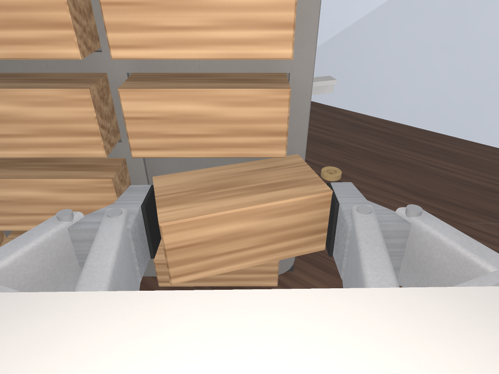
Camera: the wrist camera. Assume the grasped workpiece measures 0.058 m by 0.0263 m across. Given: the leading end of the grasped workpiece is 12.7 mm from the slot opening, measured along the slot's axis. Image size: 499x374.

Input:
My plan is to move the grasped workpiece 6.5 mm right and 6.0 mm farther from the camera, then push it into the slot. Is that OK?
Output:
Not yet. That move goes the wrong way. Tilt the grasped workpiece's tail end 16° left and 4° farther from the camera, pivoting on its leading end. Shift the grasped workpiece 6.5 mm left and 6.0 mm farther from the camera. Then slide it straight in.
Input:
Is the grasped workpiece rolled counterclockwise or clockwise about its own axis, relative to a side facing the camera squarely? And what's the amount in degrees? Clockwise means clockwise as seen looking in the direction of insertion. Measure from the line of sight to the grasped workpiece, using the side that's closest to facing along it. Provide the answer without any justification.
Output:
clockwise, 18°
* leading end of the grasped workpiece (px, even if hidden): (230, 192)
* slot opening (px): (215, 185)
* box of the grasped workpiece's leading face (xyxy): [154, 155, 295, 229]
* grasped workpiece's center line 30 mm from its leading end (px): (251, 237)
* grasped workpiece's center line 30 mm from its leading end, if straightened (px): (226, 242)
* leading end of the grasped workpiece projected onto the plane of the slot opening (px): (231, 176)
